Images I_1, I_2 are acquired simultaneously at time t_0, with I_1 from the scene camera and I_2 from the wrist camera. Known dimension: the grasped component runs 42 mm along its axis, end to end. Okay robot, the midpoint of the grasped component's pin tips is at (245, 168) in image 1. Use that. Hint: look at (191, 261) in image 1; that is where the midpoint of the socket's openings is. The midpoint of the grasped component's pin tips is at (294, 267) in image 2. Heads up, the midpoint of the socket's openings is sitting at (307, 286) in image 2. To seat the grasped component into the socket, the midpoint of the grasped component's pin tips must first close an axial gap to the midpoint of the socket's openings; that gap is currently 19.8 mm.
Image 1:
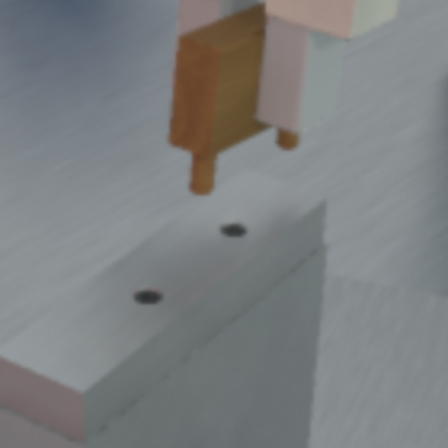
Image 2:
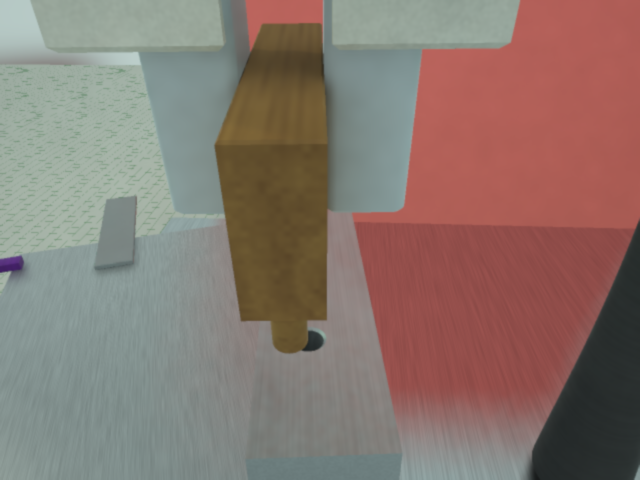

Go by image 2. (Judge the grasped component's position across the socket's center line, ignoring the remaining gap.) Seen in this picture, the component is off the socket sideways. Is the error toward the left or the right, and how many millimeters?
Toward the left, 3 mm
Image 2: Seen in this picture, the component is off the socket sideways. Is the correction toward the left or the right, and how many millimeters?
Toward the right, 3 mm
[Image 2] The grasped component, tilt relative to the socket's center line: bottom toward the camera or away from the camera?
away
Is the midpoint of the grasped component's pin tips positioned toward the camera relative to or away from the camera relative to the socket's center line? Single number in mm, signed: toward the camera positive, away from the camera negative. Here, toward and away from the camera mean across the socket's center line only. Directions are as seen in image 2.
20
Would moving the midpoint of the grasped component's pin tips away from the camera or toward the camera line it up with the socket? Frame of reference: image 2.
away
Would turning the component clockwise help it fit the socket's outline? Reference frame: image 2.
No.
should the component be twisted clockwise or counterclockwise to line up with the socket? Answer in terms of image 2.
counterclockwise
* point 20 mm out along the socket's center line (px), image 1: (194, 195)
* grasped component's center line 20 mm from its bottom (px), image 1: (253, 96)
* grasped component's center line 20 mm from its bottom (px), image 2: (290, 184)
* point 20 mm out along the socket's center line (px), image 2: (305, 220)
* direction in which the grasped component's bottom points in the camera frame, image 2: [0.01, 0.80, 0.59]
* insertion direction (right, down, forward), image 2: [0.01, 0.86, 0.51]
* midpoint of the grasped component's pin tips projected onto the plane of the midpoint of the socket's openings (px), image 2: (297, 338)
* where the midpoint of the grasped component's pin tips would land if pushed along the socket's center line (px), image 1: (241, 232)
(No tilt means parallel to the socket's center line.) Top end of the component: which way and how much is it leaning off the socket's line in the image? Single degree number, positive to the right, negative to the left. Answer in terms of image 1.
3°
